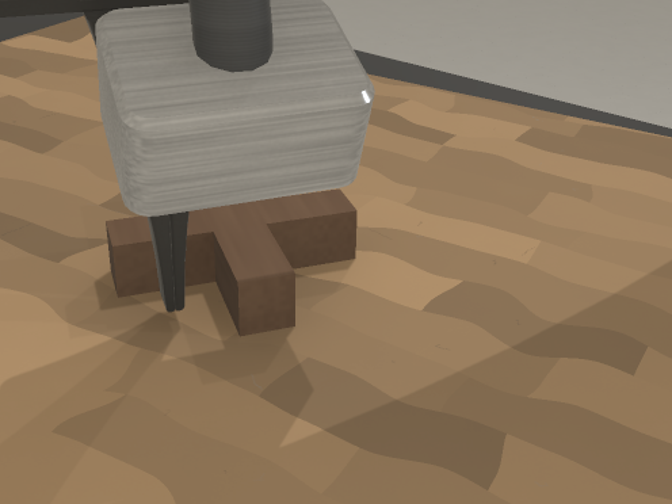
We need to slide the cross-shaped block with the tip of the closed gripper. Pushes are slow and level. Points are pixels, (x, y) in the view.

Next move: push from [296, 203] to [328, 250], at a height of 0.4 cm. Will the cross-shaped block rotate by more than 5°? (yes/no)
yes

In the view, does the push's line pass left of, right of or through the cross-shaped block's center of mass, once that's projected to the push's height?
Right of it

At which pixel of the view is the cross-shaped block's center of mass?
[234, 240]

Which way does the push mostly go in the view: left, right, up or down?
down
